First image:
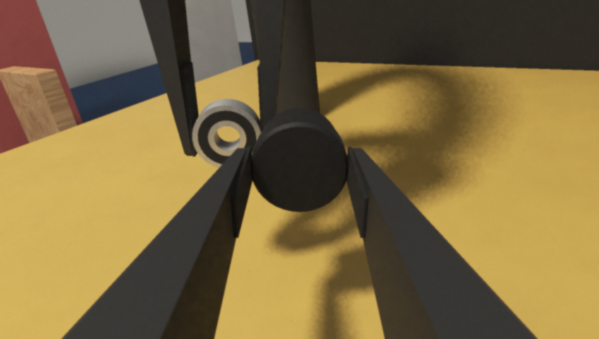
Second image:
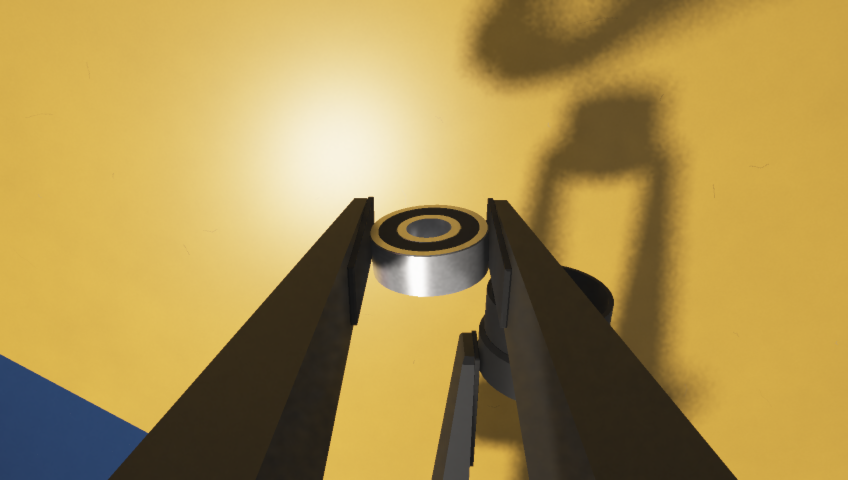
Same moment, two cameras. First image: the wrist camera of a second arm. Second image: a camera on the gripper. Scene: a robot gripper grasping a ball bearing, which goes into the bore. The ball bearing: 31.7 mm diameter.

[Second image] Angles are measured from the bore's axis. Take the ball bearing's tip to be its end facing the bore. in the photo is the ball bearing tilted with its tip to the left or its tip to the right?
right

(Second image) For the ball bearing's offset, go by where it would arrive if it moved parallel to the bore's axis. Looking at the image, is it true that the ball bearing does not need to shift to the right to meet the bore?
No

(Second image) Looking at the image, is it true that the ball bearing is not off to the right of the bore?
Yes

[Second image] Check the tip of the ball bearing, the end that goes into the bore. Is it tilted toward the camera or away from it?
Away from it

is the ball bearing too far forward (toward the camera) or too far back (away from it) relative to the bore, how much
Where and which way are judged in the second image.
too far forward, 5.1 mm

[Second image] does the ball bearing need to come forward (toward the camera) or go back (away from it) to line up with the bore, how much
back, 5.1 mm
